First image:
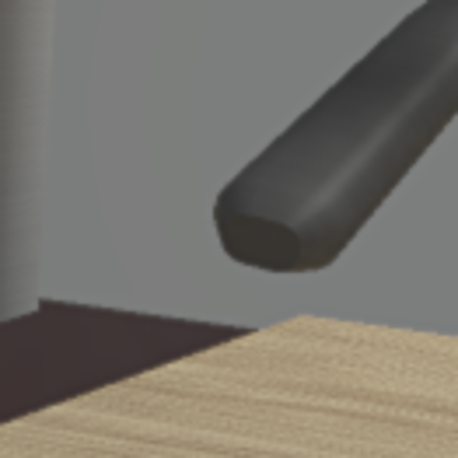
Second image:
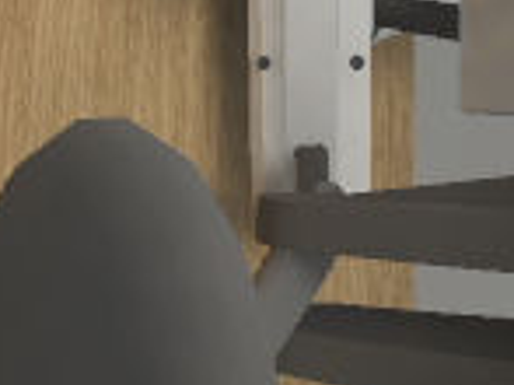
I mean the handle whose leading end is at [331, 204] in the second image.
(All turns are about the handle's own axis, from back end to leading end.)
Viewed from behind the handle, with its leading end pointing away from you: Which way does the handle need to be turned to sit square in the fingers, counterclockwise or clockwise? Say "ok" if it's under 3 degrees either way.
Clockwise

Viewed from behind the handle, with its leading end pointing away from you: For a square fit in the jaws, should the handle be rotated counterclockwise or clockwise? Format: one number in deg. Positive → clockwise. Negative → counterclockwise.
13

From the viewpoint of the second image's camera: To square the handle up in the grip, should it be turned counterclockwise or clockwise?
Clockwise

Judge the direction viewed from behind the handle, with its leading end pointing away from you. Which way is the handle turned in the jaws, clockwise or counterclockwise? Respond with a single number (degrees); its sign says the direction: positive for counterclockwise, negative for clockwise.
13
